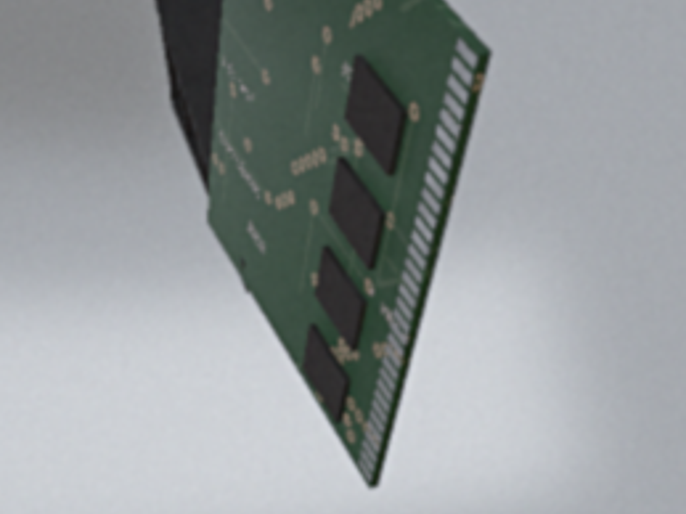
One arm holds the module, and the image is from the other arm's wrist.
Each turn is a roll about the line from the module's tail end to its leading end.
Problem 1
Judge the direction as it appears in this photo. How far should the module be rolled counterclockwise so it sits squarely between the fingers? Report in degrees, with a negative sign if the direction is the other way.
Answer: 10.6
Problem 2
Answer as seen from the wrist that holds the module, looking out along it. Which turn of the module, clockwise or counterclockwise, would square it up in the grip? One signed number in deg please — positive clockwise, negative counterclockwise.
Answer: 10.6
